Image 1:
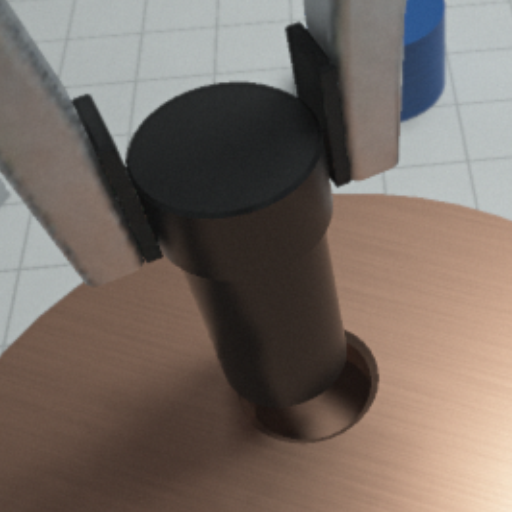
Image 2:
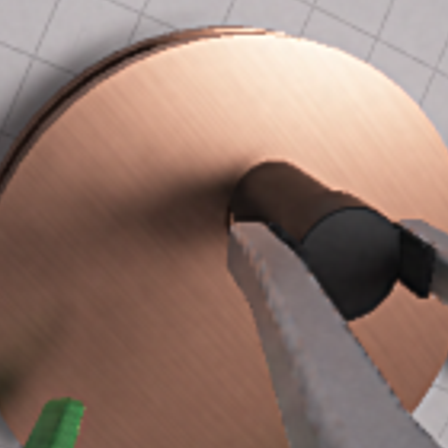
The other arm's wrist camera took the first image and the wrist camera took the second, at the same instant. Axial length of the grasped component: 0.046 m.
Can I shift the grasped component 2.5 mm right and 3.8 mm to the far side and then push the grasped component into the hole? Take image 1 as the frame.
No. That move goes the wrong way. Shift the grasped component 2.5 mm right and 3.8 mm to the near side. Then guide it straight in.
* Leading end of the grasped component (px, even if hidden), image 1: (286, 360)
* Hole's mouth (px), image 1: (308, 380)
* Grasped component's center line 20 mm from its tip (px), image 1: (264, 282)
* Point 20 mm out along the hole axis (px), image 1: (289, 305)
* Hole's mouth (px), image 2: (272, 215)
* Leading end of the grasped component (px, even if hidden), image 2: (269, 200)
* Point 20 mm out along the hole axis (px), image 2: (303, 242)
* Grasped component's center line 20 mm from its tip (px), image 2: (300, 225)
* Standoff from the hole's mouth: 1.6 mm
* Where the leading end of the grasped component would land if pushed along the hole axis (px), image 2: (267, 198)
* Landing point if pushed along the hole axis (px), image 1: (288, 365)
